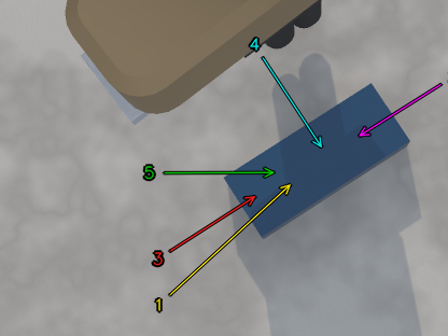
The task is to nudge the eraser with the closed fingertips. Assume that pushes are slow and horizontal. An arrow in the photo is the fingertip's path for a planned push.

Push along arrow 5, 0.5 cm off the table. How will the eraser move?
It slides, and turns counterclockwise by about 15° (seen from above).
